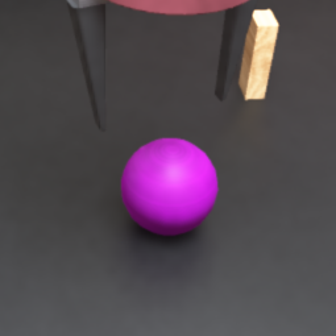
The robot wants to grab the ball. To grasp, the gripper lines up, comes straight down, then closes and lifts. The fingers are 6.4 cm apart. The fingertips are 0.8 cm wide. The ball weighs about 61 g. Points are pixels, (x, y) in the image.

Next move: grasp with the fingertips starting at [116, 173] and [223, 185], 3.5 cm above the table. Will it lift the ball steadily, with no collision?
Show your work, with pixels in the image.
Way in: clear.
The fingers overlap it by 2.3 cm from their tips.
Width at the pads: 5.6 cm
Once gripped, the pads press on it about 10° from head-on.
Weight: about 61 g
Center of mass: [169, 186], 0.1 cm horizontally from the middle of where it's gripped
The pads can hold that.
Answer: Yes
